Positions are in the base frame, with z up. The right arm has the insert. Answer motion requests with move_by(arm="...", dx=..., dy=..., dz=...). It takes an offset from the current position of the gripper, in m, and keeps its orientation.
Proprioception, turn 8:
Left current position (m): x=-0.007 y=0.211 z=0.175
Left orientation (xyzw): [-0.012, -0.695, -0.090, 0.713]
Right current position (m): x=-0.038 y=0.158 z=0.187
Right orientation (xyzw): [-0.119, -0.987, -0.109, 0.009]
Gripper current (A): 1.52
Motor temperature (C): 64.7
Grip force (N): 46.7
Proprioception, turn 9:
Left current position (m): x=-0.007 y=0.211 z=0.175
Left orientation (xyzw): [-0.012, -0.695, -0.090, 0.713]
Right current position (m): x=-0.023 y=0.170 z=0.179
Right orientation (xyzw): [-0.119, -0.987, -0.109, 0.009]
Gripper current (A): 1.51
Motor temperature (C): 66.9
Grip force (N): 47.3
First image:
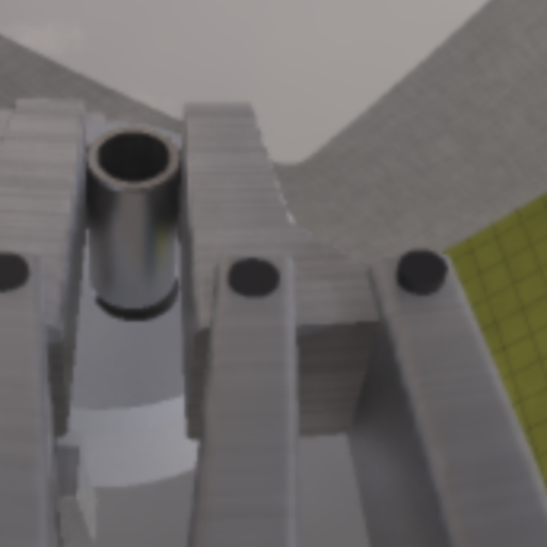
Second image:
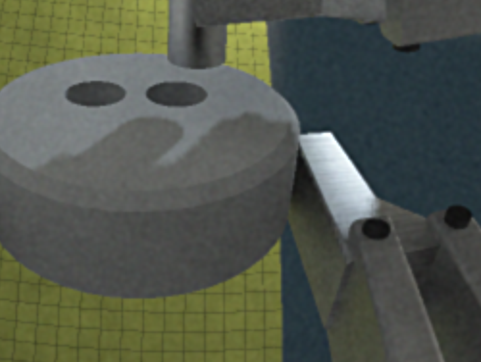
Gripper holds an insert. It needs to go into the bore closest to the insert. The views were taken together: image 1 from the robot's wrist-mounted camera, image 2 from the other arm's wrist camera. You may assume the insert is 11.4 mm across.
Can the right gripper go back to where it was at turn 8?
move_by(arm="right", dx=-0.015, dy=-0.012, dz=0.008)
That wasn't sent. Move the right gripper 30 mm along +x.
move_by(arm="right", dx=0.030, dy=0.000, dz=0.000)
